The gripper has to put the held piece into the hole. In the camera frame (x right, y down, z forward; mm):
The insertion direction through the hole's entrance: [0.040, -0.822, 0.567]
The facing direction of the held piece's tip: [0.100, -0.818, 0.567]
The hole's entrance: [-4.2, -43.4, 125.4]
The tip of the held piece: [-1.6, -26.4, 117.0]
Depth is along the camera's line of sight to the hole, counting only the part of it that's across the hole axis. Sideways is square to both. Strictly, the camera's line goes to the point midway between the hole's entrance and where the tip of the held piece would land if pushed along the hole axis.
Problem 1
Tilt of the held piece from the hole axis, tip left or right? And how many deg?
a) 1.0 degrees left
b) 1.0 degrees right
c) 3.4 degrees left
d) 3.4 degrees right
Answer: d

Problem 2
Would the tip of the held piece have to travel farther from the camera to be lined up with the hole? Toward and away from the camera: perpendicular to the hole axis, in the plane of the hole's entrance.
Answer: No

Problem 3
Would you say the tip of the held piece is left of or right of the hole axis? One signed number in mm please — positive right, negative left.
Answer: 3.5
